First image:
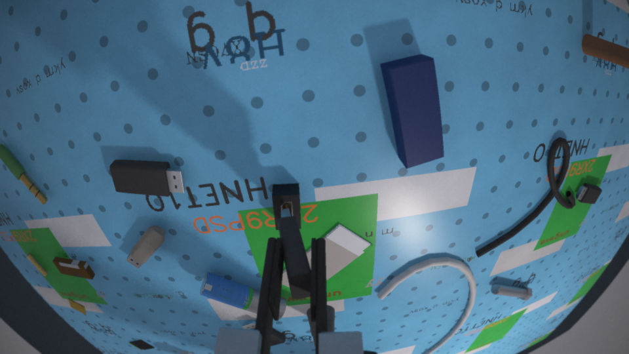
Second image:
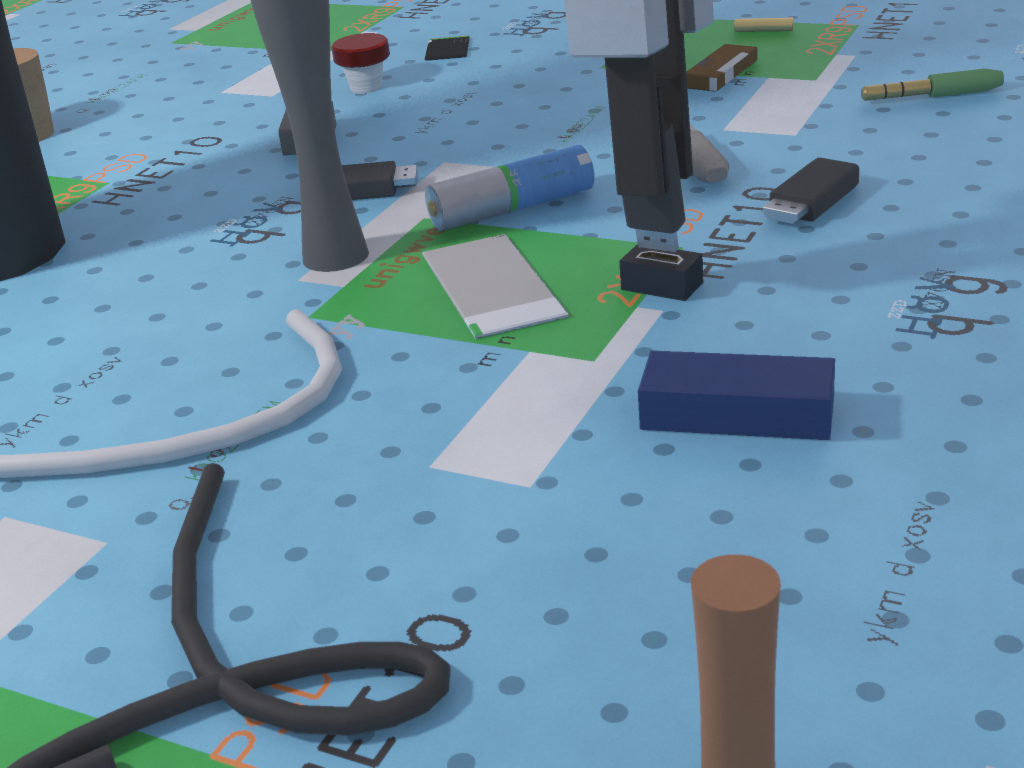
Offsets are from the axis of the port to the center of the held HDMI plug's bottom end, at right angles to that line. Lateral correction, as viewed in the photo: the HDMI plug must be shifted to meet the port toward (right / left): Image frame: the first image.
Right
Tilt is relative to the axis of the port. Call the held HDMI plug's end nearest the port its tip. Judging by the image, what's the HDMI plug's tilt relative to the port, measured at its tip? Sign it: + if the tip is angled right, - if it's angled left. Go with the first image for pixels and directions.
-8°
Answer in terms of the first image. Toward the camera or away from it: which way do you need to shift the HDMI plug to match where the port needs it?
Toward
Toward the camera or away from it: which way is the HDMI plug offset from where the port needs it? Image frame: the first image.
Away
